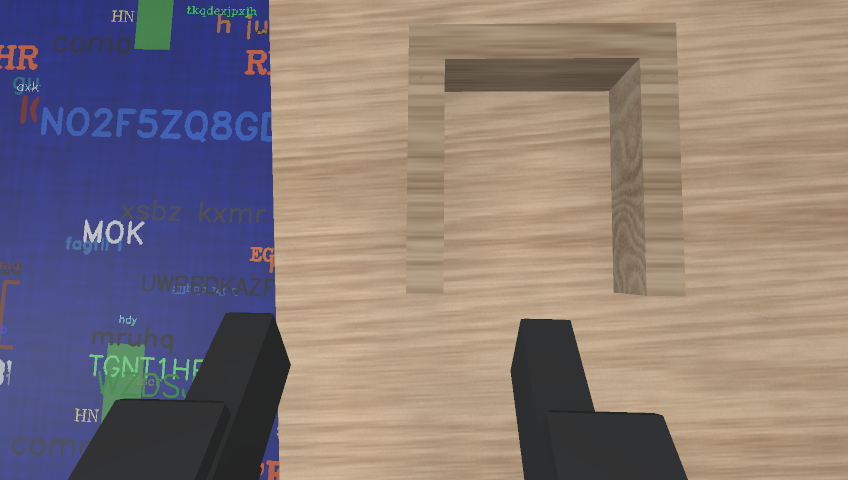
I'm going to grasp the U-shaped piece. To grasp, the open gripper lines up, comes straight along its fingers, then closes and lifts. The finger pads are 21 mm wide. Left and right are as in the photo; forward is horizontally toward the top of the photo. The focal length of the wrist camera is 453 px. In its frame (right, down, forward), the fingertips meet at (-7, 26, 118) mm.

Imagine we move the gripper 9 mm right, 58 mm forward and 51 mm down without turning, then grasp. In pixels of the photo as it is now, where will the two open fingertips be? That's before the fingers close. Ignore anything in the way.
(356, 166) and (514, 168)

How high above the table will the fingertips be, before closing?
32 mm

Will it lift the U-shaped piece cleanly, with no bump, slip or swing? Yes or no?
Yes
